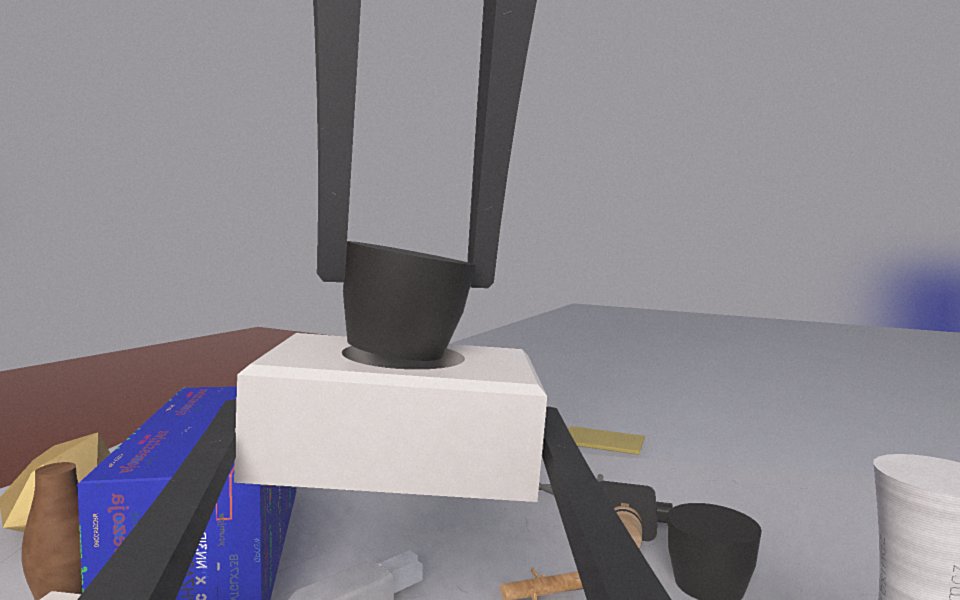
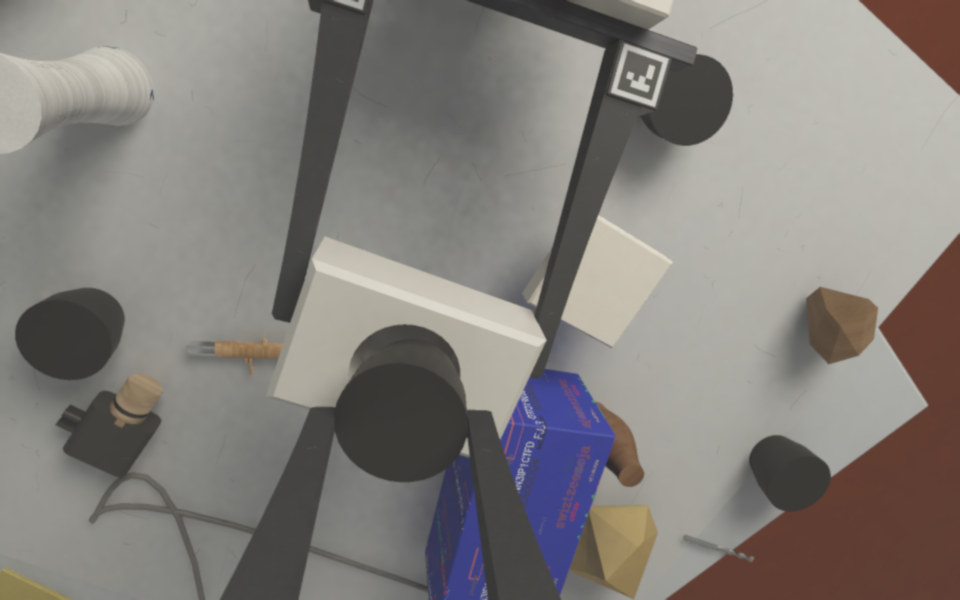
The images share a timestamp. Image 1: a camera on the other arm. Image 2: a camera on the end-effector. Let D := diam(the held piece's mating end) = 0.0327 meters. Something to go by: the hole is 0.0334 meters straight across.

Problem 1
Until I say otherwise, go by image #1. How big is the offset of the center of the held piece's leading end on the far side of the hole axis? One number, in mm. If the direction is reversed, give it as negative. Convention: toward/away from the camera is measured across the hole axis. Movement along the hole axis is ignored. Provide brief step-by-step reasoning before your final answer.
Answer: Image #1: leading end at (395, 348), hole at (403, 354)
Image #2: leading end at (412, 379), hole at (404, 376)
Let g be the gap along the axis, d the offset away from image #1's camera, and s the offset to the right in image #1
s ≈ -2.4 mm
In image #1 it looks 1.5 mm out along the axis: 0.98 g + 0.22 d = 1.5
In image #2 it looks 1.0 mm out along the axis: 0.44 g + 0.88 d - 0.2 s = 1.0
Solving: g = 1.6 mm, d = -0.2 mm
Answer: -0.2
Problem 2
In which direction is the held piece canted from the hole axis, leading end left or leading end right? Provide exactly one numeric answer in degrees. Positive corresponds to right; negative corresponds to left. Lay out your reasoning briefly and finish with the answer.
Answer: Leading end at (395, 348)
20 mm back along its center line: (408, 276)
If it were straight, that would be at (400, 275)
The difference has a component of 8.3 px right
At about 3.76 px/mm, that's 8.3 / 3.76 = 2.2 mm
Its tail end leans asin(2.2 / 20) = 6° that way, so its leading end points left
Answer: -6
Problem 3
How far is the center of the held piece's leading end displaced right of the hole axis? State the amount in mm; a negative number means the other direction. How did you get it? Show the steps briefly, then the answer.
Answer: Leading end at (395, 348), hole at (403, 354)
Gap along the axis ≈ 1.6 mm
Pushed straight in, it lands at (395, 354)
Its miss has a component of 8.8 px left
Scale that way ≈ 3.7 px/mm
Offset = 8.8 / 3.7 = 2.4 mm
Answer: -2.4
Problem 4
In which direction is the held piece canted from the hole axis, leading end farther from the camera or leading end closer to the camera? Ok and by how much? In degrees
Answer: 1° closer
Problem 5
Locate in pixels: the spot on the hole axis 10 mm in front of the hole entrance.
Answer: (406, 318)
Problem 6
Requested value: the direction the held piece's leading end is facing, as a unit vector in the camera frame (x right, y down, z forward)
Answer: [-0.18, 0.98, 0.08]
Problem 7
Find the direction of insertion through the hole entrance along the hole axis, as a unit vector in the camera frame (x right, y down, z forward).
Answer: [-0.08, 0.99, 0.12]
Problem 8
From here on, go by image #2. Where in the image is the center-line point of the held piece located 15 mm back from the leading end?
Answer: (406, 403)
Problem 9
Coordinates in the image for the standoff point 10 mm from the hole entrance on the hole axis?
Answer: (404, 391)
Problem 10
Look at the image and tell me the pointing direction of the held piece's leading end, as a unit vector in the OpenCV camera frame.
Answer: [0.02, -0.32, 0.95]
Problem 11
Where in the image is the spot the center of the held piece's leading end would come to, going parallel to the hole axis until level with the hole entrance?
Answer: (412, 377)
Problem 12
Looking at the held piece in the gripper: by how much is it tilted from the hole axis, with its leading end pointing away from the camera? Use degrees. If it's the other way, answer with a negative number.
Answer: 0
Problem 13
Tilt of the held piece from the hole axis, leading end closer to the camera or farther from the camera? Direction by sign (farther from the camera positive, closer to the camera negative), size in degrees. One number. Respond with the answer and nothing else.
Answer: 0
